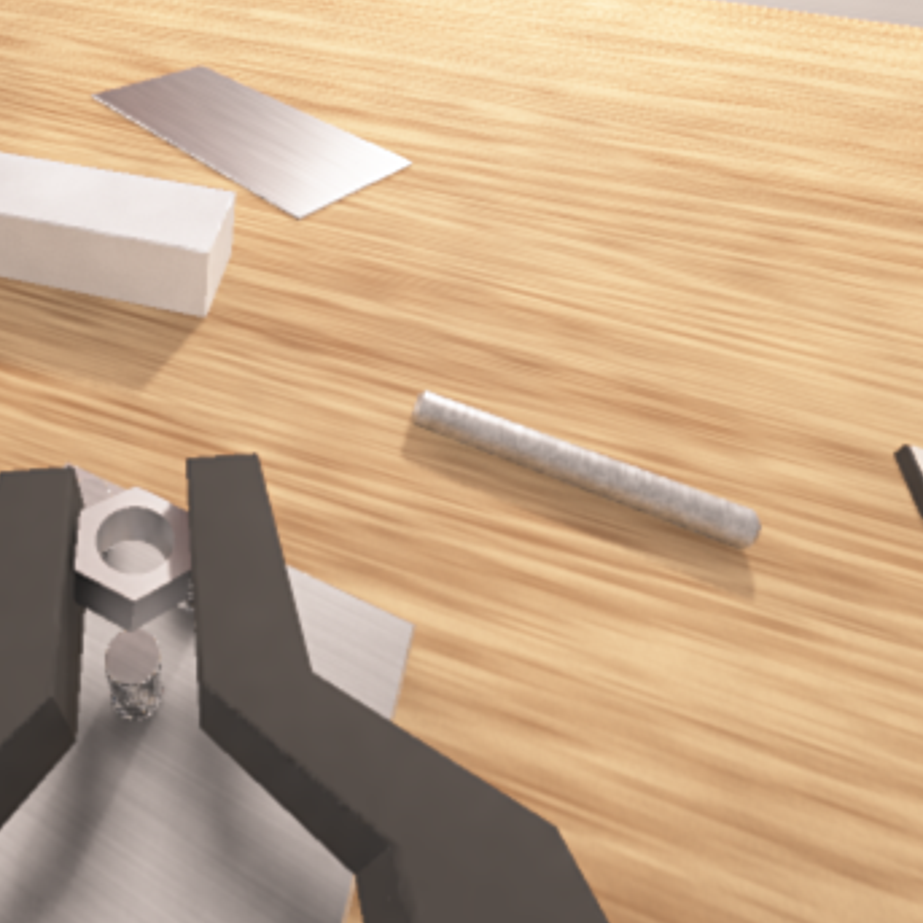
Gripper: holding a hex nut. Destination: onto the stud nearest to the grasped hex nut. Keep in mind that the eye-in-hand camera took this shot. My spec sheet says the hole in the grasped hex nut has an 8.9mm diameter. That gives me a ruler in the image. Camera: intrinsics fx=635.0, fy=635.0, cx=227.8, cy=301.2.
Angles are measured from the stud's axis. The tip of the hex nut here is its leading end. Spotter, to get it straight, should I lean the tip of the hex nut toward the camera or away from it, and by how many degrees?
Away from the camera, 4.5°
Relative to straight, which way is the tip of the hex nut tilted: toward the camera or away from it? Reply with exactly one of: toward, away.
toward
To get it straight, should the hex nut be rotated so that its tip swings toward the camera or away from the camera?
Away from the camera
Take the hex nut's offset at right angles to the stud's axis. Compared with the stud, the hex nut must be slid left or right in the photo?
Left
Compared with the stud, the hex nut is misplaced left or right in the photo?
Right
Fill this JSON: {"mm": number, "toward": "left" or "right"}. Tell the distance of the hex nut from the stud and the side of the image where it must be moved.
{"mm": 1, "toward": "left"}
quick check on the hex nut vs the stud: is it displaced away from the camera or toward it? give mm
away from the camera, 1 mm
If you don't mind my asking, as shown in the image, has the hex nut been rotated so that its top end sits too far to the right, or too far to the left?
Its top end sits 6.6° too far to the right.
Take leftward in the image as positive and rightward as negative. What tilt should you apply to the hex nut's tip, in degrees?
-6.6°
